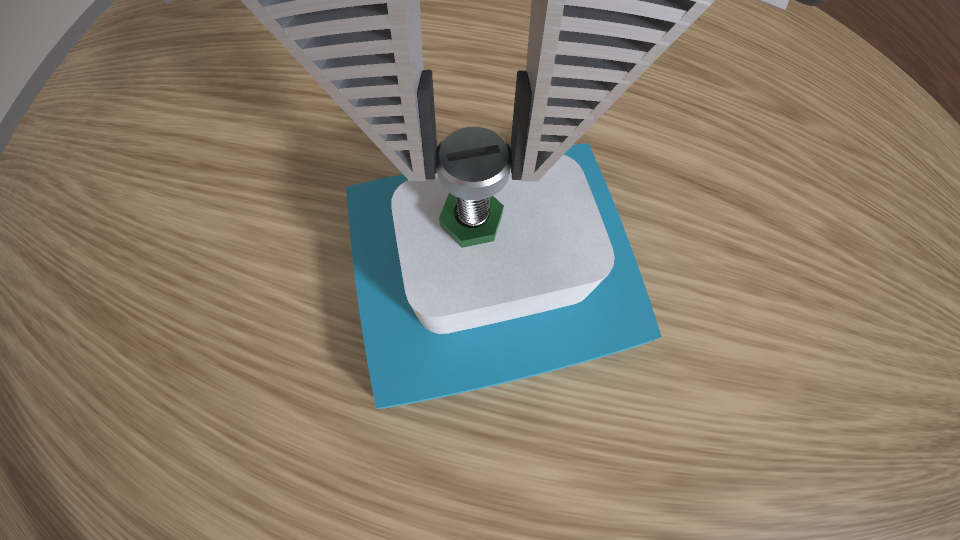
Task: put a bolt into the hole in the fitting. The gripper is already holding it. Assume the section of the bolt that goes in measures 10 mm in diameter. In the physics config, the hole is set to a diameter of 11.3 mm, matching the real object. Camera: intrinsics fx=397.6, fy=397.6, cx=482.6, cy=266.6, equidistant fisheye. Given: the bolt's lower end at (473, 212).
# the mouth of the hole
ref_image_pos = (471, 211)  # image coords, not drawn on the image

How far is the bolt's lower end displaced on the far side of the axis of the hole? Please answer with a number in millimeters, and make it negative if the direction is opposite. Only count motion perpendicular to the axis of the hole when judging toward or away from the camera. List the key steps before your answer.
Tip at (473, 212), hole at (471, 211)
Gap along the axis ≈ 0.2 mm
Pushed straight in, it lands at (473, 212)
Its miss has a component of 0.8 px nearer to the camera
Scale that way ≈ 2.81 px/mm
Offset = 0.8 / 2.81 = 0.3 mm
Final answer: -0.3
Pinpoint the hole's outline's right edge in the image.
(489, 212)
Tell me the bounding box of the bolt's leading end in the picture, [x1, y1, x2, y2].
[458, 199, 488, 226]
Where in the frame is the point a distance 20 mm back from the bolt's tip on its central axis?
(473, 178)
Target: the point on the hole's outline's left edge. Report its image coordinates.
(453, 211)
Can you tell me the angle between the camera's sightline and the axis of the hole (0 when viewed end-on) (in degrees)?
28°
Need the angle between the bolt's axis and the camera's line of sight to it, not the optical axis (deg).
28°
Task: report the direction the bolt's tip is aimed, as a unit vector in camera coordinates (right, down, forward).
[-0.03, 0.34, 0.94]
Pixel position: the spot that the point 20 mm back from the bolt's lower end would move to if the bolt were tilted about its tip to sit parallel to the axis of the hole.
(473, 178)
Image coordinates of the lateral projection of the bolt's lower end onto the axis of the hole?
(471, 211)
